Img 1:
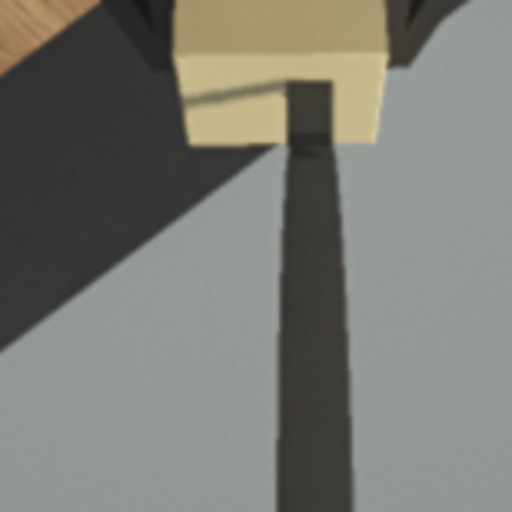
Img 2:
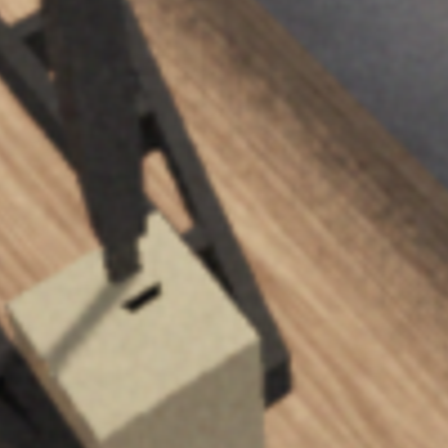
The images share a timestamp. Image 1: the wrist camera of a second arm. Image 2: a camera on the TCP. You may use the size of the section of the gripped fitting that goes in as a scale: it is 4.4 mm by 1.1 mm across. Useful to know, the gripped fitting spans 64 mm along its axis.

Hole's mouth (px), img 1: x=308, y=97

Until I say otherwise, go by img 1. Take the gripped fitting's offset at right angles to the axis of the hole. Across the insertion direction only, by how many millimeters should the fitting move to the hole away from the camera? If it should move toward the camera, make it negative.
+3 mm

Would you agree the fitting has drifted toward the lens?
Yes
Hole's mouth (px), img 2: x=143, y=298
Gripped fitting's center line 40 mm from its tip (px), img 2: x=88, y=51
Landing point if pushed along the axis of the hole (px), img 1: x=309, y=81
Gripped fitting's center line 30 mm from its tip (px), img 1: x=313, y=409
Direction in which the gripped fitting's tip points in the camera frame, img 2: [0.12, 0.66, 0.74]
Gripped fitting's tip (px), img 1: x=309, y=82
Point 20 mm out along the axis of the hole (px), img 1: x=313, y=298
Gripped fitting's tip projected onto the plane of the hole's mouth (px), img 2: x=127, y=275
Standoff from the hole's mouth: 0 mm

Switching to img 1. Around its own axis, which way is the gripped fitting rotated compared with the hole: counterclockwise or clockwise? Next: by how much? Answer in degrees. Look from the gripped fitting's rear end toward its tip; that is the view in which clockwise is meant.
Hard to tell from this view: somewhere between 19 degrees clockwise and 9 degrees counterclockwise. I'd look again from closer, or from another side.
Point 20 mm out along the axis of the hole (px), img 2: x=126, y=192
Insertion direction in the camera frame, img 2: [0.13, 0.68, 0.72]
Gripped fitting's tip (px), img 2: x=126, y=274
